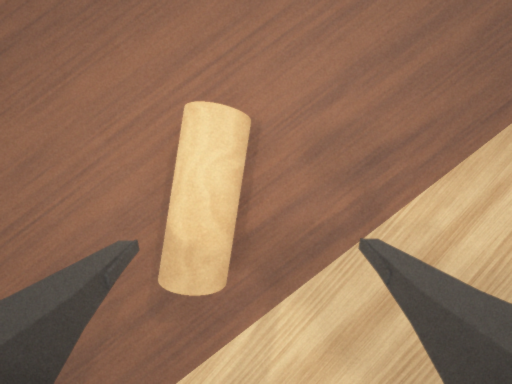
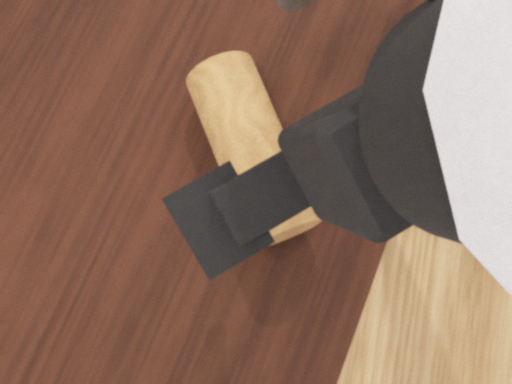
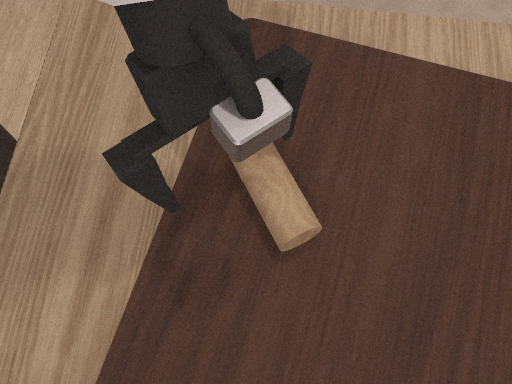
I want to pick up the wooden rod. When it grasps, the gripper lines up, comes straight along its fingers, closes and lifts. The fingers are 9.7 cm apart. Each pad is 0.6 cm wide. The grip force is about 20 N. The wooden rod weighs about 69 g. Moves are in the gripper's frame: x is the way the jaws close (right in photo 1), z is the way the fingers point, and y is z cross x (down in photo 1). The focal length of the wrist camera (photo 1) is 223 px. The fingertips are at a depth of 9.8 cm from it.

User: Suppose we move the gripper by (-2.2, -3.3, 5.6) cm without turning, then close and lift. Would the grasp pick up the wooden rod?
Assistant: Yes

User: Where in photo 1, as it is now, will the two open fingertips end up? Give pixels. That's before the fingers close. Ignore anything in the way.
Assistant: (136, 147) and (292, 148)
